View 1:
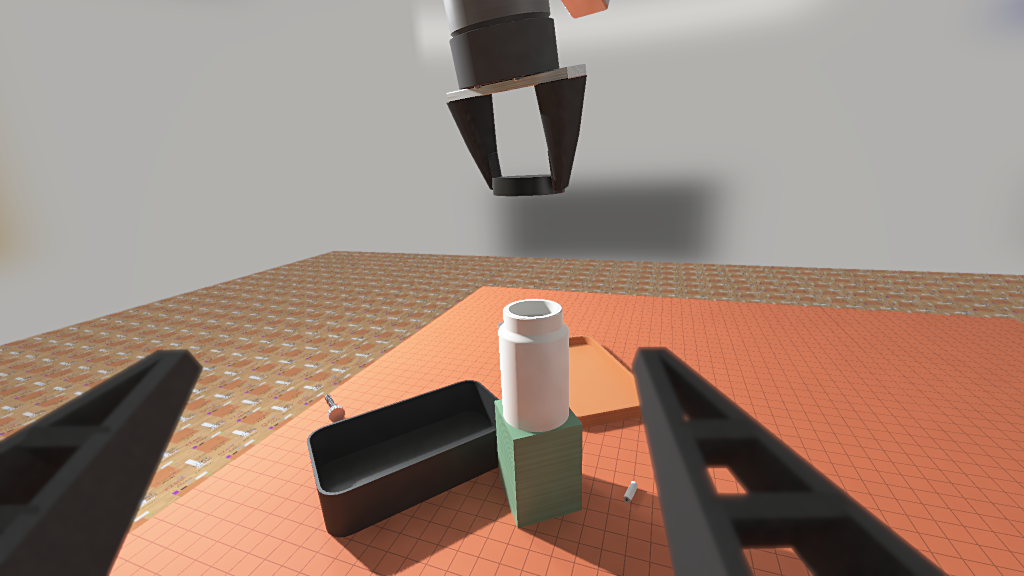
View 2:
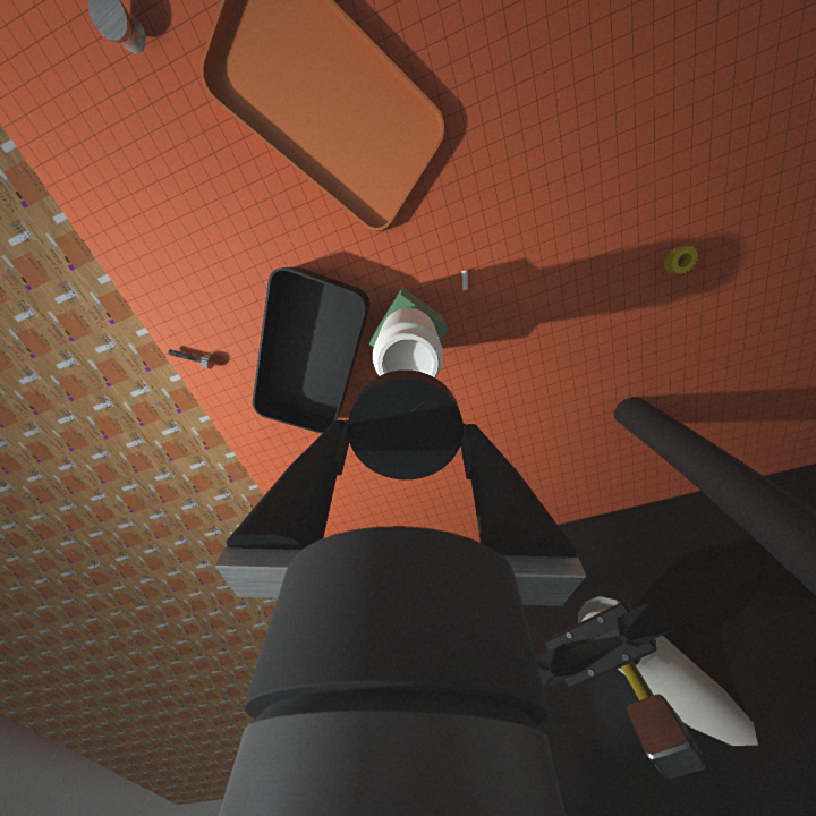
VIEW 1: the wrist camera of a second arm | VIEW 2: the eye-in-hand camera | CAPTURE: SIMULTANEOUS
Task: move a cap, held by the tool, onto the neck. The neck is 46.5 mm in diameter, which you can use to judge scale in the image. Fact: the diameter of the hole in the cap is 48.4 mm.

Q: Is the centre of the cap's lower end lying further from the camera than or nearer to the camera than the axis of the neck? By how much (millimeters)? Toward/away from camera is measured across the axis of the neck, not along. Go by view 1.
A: further, 0.1 mm
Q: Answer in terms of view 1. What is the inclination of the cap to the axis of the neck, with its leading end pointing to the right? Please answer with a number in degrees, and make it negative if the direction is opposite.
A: 0
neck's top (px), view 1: (532, 308)
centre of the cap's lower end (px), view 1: (528, 193)
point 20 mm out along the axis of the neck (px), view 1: (532, 283)
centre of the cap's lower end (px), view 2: (405, 421)
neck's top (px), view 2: (407, 364)
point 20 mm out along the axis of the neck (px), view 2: (407, 373)
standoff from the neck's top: 87.9 mm
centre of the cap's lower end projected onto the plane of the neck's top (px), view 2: (407, 364)
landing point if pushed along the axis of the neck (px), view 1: (532, 308)
